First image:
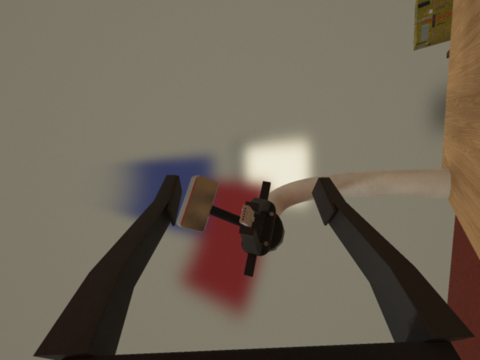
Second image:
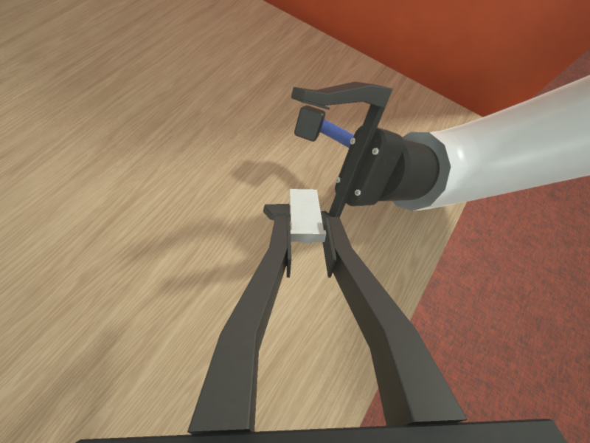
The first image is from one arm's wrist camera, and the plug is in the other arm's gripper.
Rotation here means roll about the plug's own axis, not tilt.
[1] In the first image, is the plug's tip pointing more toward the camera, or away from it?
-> toward
